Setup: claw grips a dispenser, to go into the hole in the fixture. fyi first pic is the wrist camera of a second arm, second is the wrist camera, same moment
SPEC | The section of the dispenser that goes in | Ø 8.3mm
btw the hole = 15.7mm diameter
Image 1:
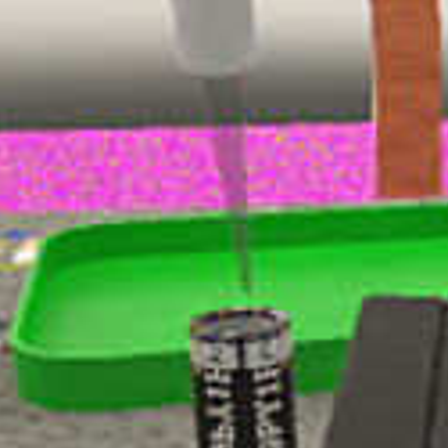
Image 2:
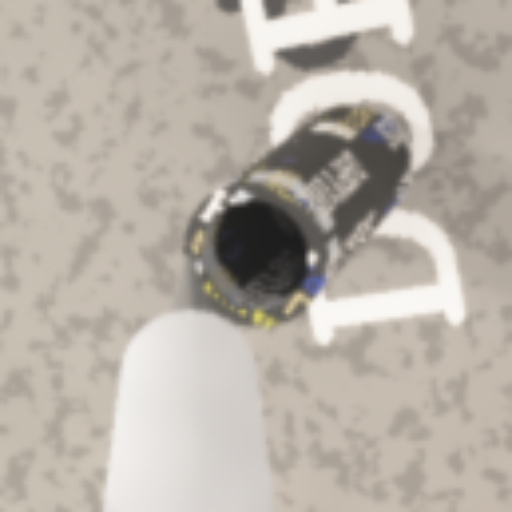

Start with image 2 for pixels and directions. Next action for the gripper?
Tilt the dispenser's rear end 18.2° to the left and 2.4° toward the bottom of the picture, pivoting on its tip. Shift the dispenser 8 mm to the right. Then push it straight in.
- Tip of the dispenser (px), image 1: [247, 291]
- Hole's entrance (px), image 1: [239, 321]
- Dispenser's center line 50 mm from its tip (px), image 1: [220, 68]
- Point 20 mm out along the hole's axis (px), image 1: [232, 224]
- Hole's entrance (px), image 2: [254, 256]
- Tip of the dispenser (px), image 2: [189, 261]
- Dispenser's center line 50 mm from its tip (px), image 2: [189, 369]
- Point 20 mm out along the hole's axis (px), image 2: [209, 297]
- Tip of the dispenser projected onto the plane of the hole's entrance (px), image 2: [198, 253]
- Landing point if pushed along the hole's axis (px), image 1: [248, 309]
